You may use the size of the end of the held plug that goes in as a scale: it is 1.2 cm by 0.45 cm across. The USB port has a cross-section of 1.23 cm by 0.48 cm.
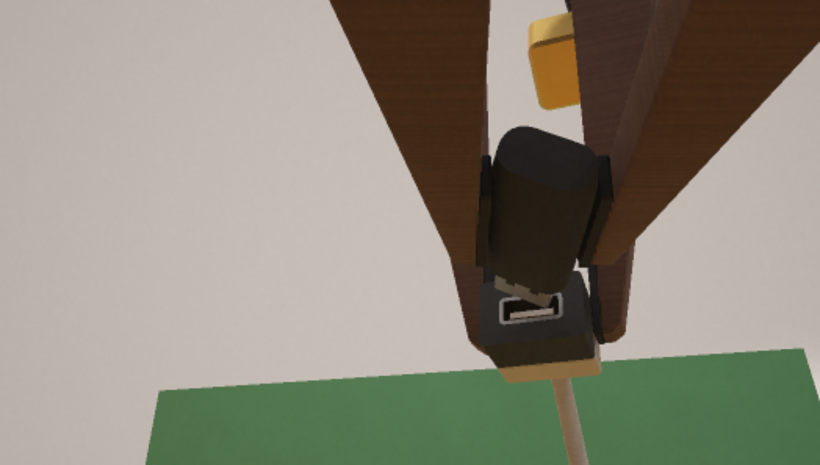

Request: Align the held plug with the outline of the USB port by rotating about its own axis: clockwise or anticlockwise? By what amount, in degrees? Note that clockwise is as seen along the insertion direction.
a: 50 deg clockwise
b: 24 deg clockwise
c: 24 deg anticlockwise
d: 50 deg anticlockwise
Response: c
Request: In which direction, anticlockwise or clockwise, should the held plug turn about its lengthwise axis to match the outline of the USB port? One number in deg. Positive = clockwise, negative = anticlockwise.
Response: -24
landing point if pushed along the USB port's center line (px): [529, 300]
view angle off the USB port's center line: 29 deg
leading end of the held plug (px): [524, 289]
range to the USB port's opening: 16.5 cm
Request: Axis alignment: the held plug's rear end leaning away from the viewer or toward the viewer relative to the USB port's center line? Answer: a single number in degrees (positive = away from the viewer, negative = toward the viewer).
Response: -10
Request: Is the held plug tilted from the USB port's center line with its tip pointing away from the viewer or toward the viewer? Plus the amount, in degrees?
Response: away, 10 deg
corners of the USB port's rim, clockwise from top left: [502, 301], [558, 294], [559, 314], [502, 321]
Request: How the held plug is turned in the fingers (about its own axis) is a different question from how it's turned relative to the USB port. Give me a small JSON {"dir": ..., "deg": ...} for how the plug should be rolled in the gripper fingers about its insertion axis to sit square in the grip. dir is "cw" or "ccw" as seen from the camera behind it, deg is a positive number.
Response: {"dir": "ccw", "deg": 24}
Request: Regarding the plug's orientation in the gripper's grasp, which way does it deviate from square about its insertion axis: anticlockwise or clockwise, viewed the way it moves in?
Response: Clockwise
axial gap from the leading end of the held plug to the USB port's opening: 5.2 mm
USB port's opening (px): [530, 308]
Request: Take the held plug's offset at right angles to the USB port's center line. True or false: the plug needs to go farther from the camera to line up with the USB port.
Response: False
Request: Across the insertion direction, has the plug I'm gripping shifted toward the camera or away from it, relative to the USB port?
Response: It has shifted away from the camera.
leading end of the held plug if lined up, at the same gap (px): [524, 297]
